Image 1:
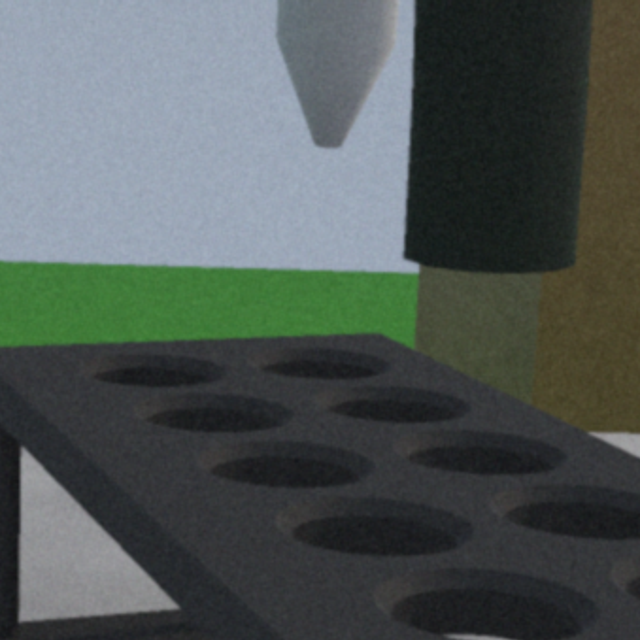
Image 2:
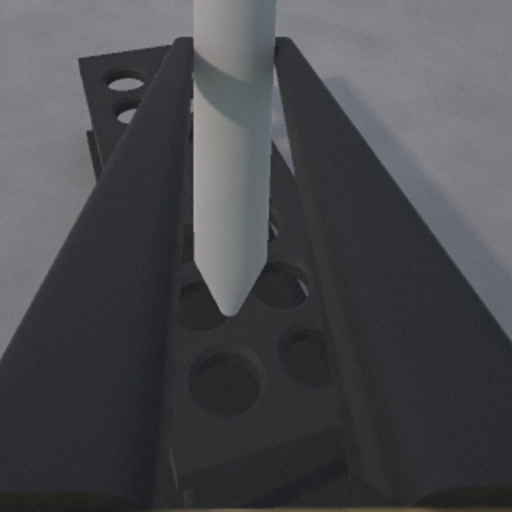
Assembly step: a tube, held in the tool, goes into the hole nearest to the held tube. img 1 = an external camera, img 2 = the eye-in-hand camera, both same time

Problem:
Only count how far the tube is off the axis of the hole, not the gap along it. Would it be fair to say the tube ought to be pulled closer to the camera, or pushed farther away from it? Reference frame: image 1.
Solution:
pulled
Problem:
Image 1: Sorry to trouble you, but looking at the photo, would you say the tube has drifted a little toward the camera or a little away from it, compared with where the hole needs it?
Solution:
away
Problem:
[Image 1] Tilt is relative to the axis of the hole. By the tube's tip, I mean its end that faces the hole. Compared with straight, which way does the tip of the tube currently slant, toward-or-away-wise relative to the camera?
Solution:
Away from the camera
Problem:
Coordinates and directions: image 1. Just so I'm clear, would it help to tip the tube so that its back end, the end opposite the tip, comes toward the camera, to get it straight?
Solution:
No
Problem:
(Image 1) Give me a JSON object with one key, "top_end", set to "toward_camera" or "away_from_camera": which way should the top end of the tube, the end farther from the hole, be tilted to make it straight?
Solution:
{"top_end": "away_from_camera"}
